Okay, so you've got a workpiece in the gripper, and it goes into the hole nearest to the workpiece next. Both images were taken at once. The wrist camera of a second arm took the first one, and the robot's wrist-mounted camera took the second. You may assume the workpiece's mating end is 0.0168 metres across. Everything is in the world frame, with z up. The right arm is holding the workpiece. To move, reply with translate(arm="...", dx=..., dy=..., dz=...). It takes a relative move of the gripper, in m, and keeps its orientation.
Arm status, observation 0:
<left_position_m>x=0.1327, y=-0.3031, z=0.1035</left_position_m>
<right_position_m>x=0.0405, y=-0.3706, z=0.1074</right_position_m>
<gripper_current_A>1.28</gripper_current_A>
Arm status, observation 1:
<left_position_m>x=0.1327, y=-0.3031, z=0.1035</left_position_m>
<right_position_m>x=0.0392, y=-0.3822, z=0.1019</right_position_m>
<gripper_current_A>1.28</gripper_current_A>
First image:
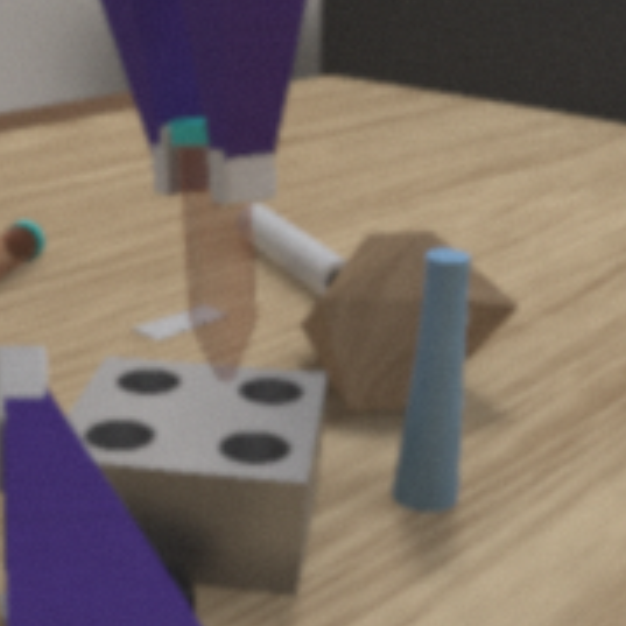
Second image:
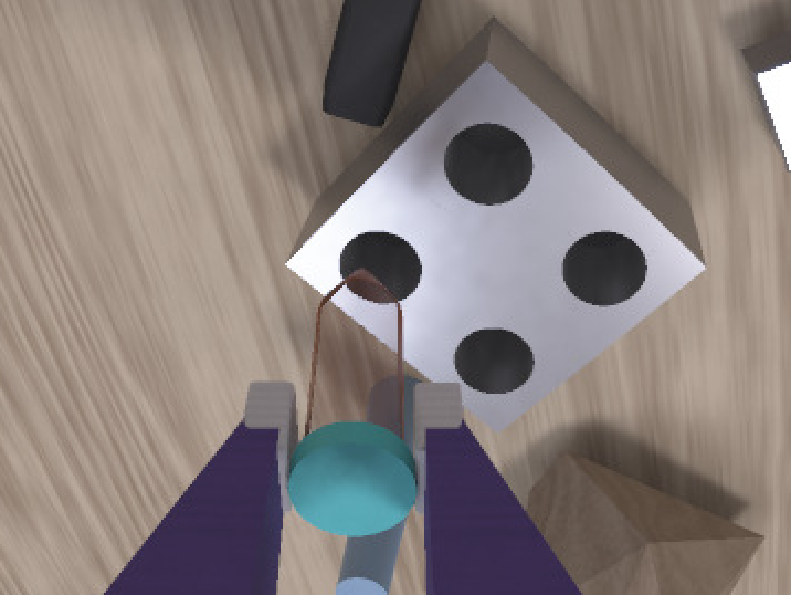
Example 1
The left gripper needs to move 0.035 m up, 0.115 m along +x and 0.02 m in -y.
translate(arm="left", dx=0.1150, dy=-0.0200, dz=0.0350)
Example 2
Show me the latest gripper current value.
1.28 A
